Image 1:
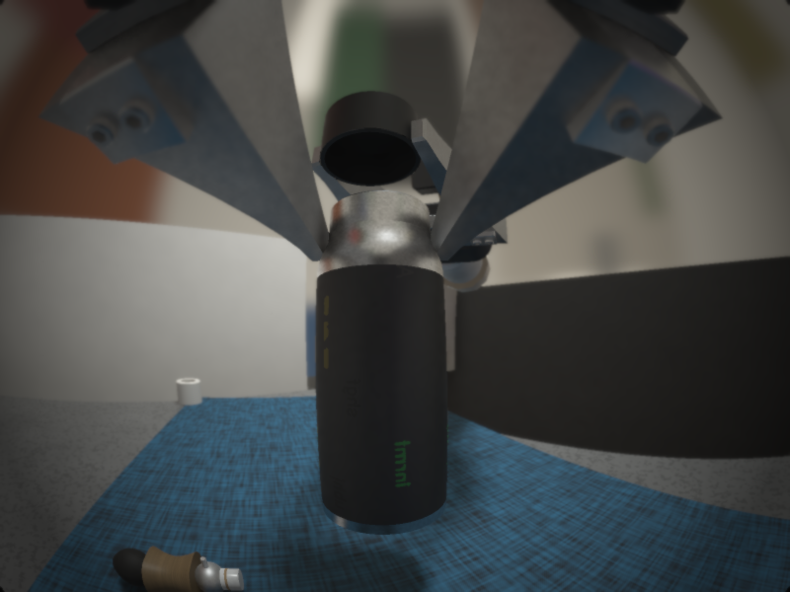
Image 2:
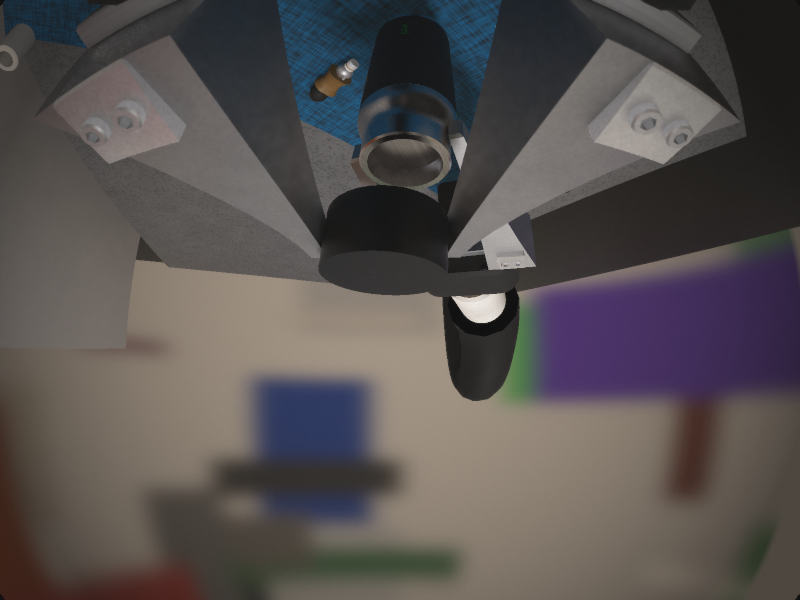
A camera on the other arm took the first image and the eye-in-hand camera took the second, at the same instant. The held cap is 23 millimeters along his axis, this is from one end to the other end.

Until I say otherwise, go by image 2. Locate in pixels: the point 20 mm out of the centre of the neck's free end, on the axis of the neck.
(402, 202)

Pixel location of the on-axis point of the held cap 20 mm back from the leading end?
(383, 268)

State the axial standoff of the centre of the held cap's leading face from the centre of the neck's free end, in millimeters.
29.1 mm

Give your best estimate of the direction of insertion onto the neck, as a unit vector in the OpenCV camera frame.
[0.05, -0.96, 0.26]

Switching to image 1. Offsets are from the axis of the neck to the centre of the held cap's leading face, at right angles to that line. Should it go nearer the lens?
Yes

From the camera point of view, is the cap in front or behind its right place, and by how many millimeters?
Behind, 3.5 mm

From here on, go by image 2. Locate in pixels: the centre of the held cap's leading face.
(387, 219)

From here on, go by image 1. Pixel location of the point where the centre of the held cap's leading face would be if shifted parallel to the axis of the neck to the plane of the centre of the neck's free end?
(369, 217)

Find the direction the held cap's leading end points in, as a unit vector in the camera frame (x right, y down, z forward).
[0.02, 0.98, -0.18]

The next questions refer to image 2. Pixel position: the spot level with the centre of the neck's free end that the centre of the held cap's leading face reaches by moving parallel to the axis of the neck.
(392, 162)

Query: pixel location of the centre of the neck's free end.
(404, 165)

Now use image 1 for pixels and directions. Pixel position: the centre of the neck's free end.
(379, 214)

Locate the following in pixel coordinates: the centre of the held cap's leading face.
(370, 161)

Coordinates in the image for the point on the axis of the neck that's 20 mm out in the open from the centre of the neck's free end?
(379, 173)

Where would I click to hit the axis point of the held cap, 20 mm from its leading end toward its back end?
(371, 129)
